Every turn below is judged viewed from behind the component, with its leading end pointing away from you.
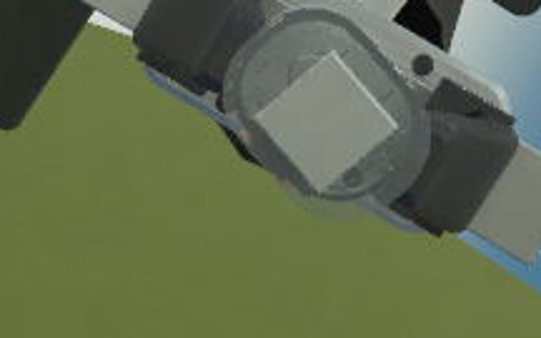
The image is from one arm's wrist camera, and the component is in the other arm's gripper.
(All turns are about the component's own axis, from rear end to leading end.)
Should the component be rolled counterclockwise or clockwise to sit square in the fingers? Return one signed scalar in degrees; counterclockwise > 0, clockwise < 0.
-18
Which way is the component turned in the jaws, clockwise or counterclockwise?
counterclockwise
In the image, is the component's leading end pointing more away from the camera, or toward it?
toward
